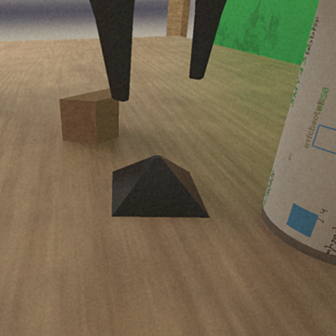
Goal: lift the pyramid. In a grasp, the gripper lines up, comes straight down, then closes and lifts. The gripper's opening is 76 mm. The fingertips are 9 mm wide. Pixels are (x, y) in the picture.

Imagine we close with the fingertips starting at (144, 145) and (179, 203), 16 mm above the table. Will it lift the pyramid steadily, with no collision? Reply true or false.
false
